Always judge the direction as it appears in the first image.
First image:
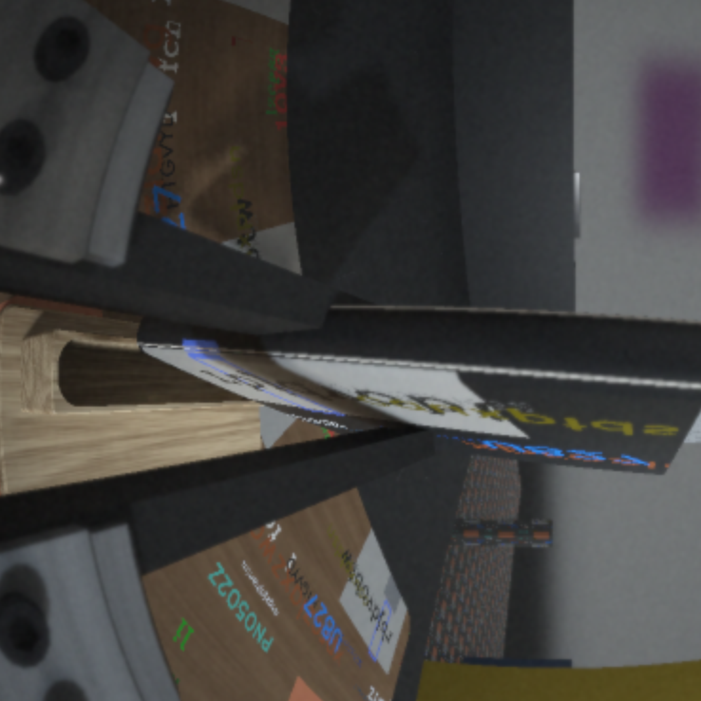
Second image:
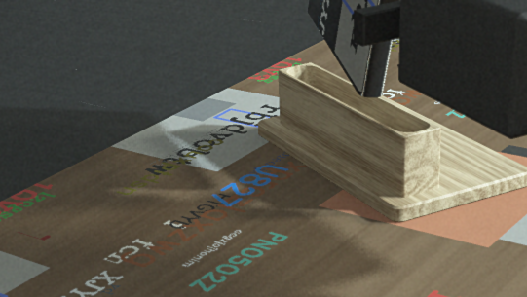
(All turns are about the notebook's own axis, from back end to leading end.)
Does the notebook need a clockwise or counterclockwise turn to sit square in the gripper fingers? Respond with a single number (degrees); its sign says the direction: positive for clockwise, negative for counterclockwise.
-16.7
